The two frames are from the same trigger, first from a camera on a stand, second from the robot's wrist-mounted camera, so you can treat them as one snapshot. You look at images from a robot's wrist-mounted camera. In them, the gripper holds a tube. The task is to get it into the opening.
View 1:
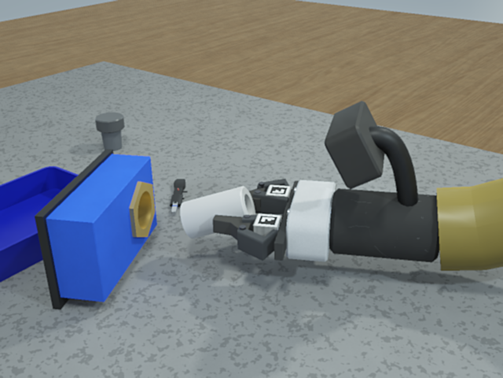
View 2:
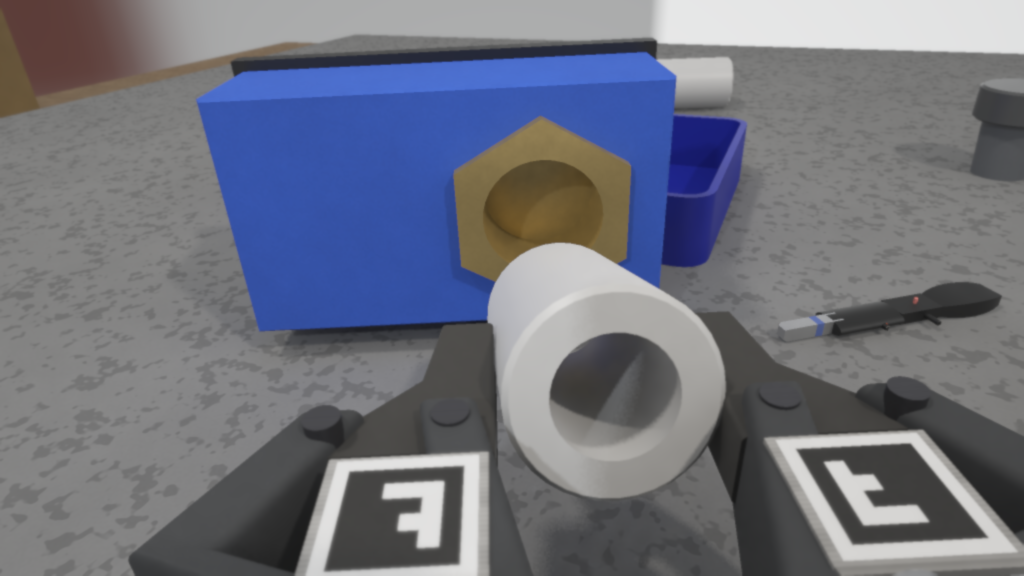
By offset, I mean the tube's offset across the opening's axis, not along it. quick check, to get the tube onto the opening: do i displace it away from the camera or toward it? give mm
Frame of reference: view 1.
toward the camera, 3.5 mm
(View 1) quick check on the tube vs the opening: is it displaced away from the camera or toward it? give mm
away from the camera, 3.5 mm
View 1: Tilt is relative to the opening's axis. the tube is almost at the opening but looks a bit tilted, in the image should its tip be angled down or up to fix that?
its tip should be angled up.
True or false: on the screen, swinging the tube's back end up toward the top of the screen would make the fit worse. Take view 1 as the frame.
True
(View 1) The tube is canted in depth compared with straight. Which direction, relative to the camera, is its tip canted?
Away from the camera
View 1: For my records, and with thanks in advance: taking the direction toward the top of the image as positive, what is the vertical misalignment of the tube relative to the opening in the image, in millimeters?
-5.0 mm
